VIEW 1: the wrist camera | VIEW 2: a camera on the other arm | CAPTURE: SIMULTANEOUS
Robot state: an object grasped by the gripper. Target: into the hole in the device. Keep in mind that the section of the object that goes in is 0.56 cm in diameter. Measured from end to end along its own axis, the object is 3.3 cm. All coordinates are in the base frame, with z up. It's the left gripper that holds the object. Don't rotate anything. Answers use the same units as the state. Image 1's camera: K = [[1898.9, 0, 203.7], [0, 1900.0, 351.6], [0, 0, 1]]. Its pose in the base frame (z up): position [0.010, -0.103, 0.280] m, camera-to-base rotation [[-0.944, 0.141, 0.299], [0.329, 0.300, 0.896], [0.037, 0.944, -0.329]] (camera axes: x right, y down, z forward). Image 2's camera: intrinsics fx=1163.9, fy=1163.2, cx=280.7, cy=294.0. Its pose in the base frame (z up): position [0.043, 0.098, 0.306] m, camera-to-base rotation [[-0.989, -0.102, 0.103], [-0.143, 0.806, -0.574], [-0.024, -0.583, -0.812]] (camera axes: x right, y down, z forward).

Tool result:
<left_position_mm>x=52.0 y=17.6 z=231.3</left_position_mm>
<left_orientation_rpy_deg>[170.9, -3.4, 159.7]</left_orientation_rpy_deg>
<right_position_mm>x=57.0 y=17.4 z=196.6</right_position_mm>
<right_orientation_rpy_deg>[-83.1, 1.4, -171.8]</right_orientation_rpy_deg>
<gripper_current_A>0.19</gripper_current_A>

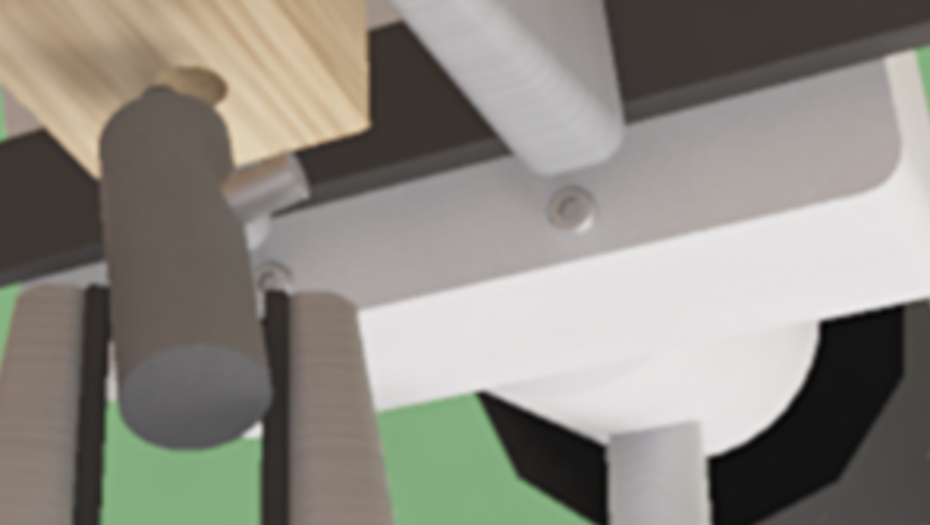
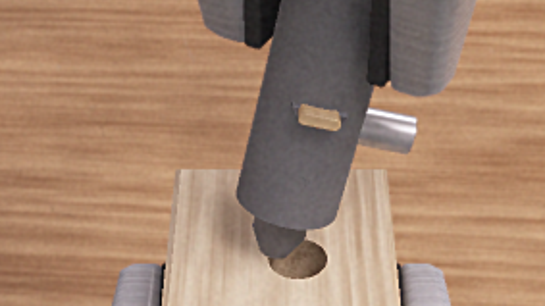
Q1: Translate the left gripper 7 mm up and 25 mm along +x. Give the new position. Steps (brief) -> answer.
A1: Now at x=52.0 y=17.6 z=231.3
Move by x=25.0 y=0.0 z=7.0
x: 52.0 + 25.0 = 77.0
y: 17.6 + 0.0 = 17.6
z: 231.3 + 7.0 = 238.3
Answer: x=77.0 y=17.6 z=238.3
